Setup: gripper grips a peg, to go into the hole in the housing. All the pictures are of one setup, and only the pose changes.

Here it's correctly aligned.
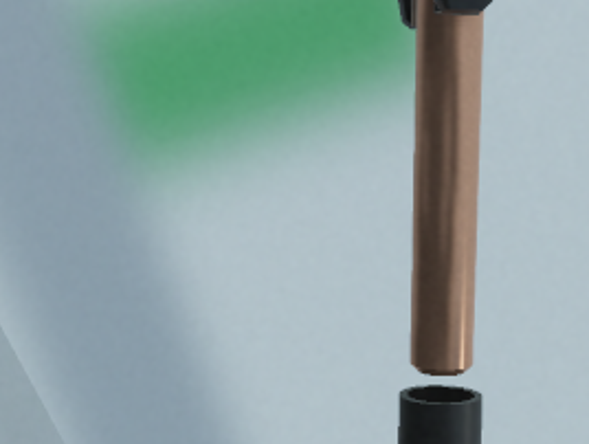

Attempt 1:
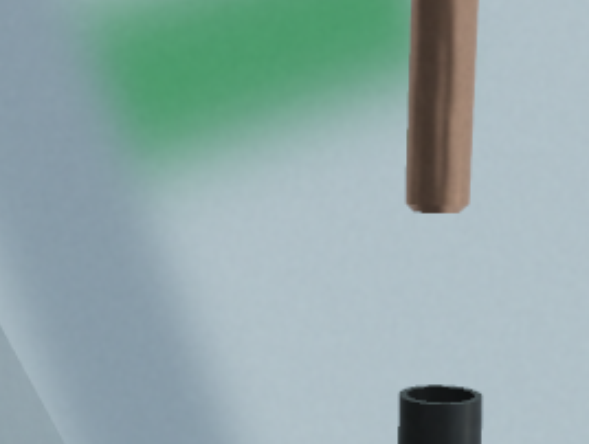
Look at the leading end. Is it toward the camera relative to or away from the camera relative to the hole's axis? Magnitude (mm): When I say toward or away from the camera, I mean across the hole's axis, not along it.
Away, 1.0 mm
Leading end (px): (436, 211)
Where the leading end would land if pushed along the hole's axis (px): (432, 392)
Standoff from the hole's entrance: 29.1 mm

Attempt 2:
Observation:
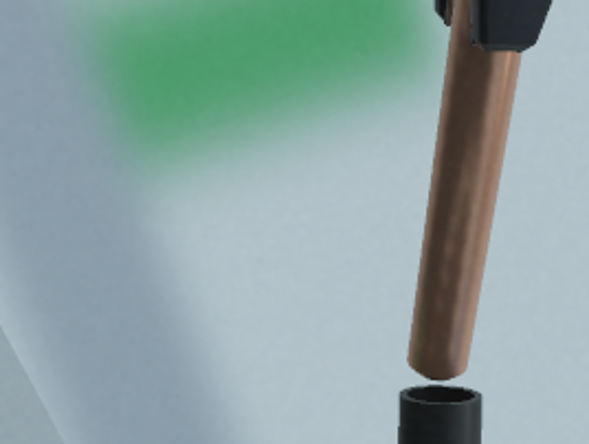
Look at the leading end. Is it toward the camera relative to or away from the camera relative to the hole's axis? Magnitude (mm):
Away, 4.7 mm
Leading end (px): (436, 368)
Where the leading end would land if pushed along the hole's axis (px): (435, 387)
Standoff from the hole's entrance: 3.3 mm

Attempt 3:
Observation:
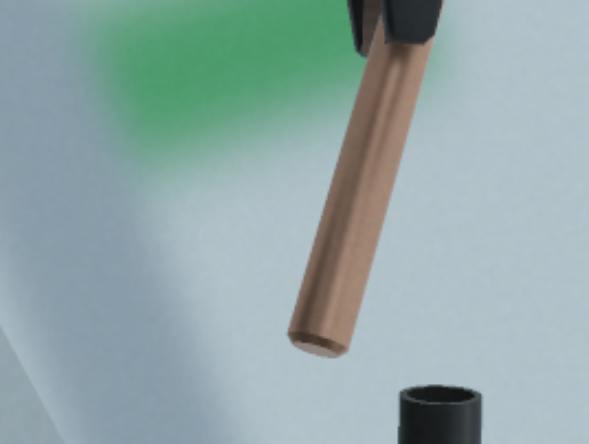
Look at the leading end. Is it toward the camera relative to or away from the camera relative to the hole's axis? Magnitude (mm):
Toward, 4.6 mm
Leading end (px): (315, 350)
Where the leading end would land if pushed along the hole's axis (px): (315, 399)
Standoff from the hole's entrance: 7.9 mm

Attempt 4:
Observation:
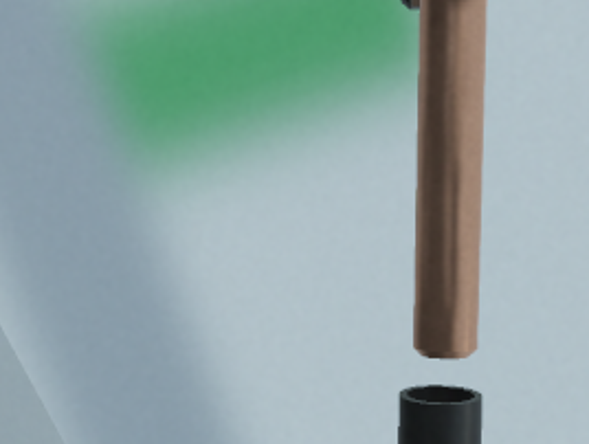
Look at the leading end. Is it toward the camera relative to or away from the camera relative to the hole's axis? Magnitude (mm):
Toward, 3.0 mm
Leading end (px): (445, 355)
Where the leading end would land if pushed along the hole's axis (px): (443, 399)
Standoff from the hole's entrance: 6.9 mm

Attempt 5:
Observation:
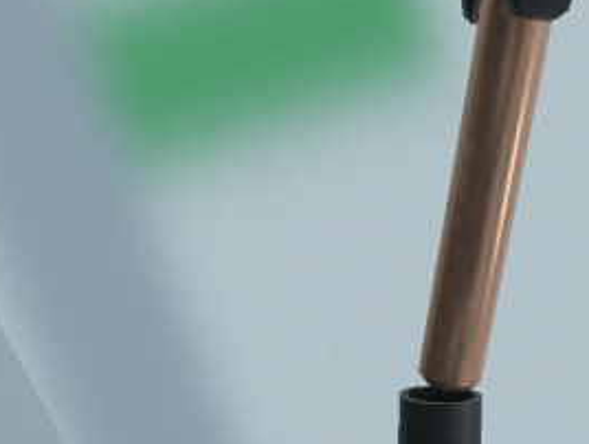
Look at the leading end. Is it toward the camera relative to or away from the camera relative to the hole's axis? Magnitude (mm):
Toward, 3.1 mm
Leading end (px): (448, 382)
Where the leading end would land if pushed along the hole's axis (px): (447, 399)
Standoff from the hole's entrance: 2.8 mm

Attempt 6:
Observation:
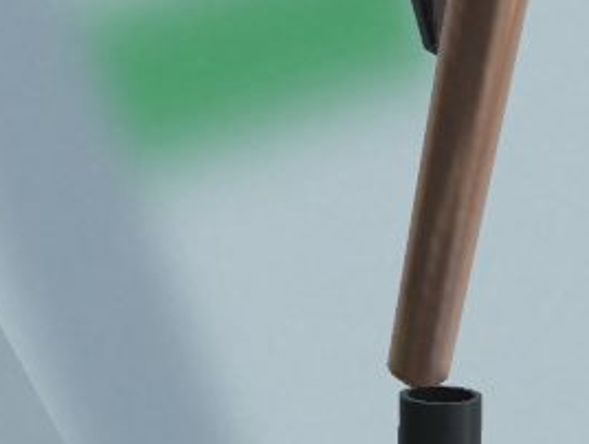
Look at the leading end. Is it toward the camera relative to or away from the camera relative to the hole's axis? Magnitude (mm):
Toward, 1.0 mm
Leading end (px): (417, 374)
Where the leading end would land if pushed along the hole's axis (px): (416, 395)
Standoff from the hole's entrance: 3.4 mm

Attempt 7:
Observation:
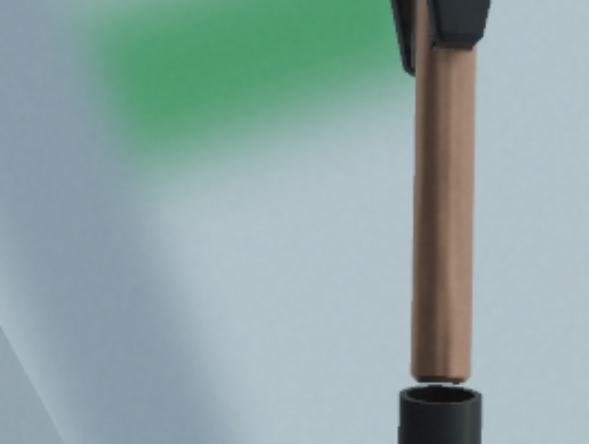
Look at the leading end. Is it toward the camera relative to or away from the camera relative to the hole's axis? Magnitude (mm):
Away, 4.1 mm
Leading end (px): (440, 383)
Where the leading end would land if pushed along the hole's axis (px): (440, 388)
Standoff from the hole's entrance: 0.9 mm
